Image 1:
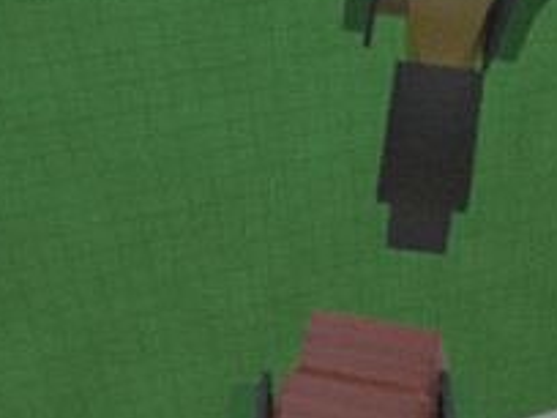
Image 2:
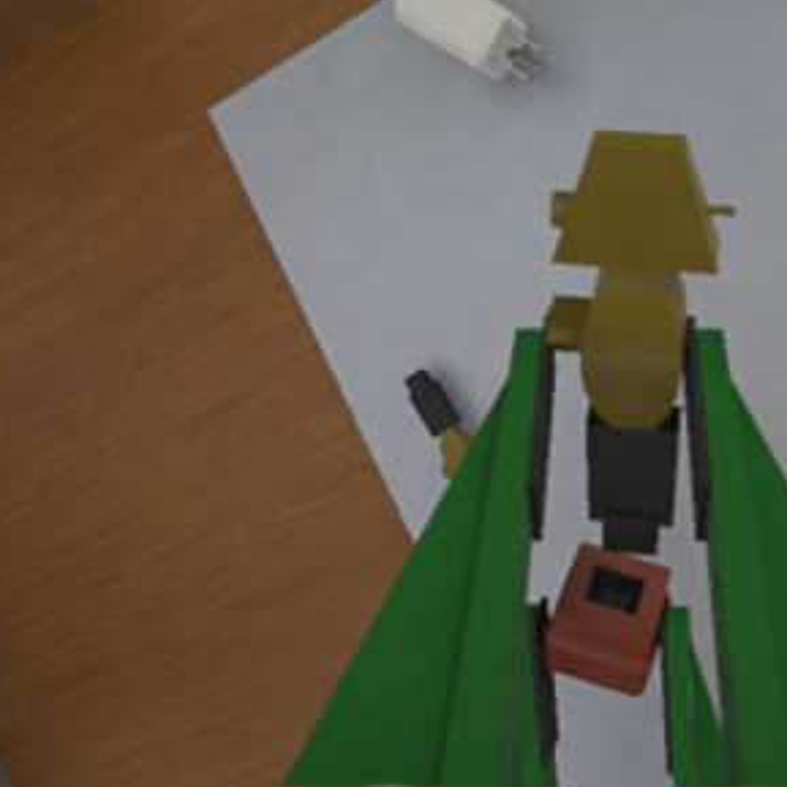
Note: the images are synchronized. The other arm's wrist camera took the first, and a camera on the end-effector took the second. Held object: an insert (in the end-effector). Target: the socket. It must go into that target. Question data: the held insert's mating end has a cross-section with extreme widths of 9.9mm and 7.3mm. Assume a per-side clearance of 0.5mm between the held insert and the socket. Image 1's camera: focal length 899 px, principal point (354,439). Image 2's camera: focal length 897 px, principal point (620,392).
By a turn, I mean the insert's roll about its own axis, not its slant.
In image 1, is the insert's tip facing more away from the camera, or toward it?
Toward

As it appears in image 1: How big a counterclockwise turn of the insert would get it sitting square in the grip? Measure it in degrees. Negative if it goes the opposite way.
-6

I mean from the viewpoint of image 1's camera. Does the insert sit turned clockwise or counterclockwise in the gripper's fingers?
Counterclockwise
